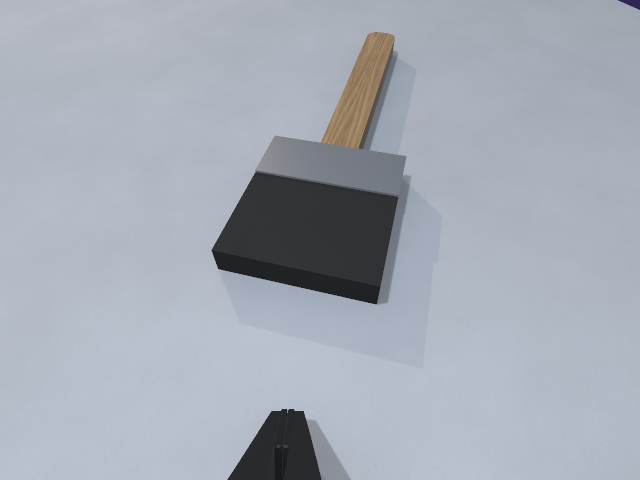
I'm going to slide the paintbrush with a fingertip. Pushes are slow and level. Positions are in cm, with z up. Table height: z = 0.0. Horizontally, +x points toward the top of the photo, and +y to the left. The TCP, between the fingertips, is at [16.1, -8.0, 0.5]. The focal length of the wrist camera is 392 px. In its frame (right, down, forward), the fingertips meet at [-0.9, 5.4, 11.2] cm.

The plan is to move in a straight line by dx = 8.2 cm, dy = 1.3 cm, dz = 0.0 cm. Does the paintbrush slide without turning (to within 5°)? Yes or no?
No
